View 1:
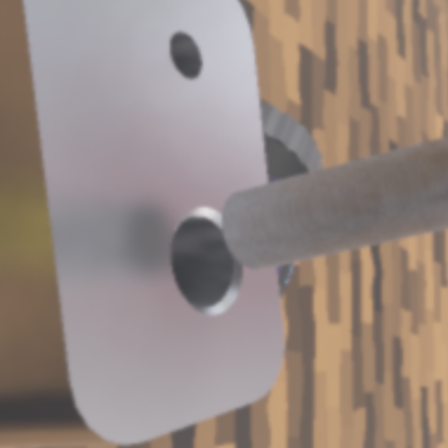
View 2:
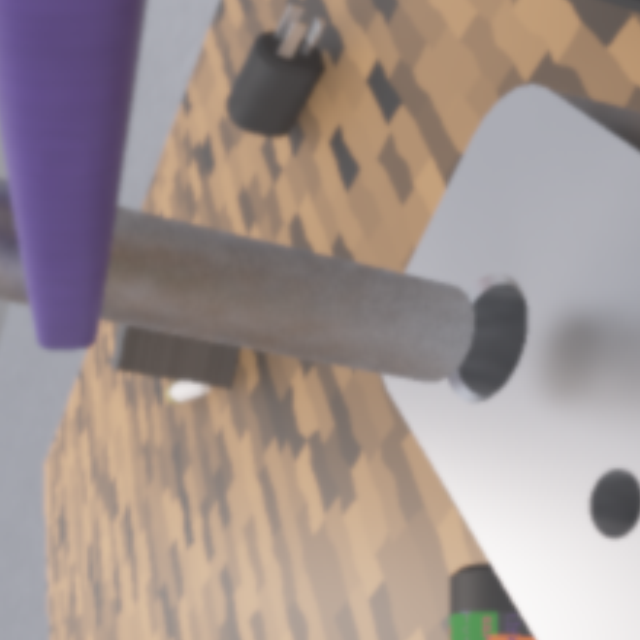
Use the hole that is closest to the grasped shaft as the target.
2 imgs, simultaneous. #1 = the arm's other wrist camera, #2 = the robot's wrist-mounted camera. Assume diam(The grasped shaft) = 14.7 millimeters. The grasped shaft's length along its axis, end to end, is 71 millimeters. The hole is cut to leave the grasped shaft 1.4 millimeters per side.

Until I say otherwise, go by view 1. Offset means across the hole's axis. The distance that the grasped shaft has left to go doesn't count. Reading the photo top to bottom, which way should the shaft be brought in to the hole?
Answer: Toward the bottom
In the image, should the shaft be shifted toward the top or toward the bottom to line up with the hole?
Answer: Toward the bottom
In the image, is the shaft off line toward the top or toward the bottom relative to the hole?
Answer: Toward the top
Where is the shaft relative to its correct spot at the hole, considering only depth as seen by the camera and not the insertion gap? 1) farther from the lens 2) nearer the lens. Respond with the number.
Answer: 2
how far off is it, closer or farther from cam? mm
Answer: closer, 1.5 mm
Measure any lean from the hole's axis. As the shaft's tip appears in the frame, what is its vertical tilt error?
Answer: Tip tilted down
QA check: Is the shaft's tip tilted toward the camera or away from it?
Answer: The tip is tilted 4° away from the camera.
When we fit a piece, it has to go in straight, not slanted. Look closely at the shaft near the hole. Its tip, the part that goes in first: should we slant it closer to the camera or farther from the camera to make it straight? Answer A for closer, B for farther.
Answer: A
